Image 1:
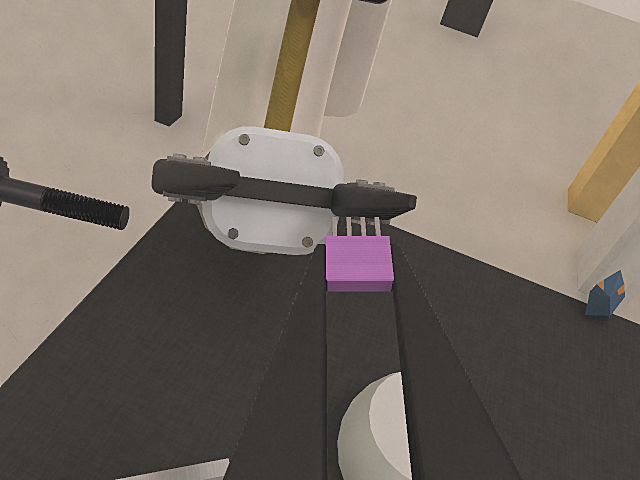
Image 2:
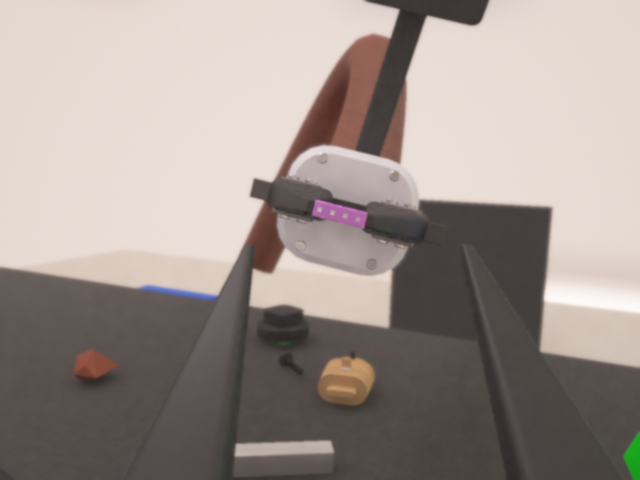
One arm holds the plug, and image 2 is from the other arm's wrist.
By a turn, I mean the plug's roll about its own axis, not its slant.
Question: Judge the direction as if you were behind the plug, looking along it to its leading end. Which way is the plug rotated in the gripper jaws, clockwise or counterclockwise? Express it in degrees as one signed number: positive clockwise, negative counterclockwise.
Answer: 0
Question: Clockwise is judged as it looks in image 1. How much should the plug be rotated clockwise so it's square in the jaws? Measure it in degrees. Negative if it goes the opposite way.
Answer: 0
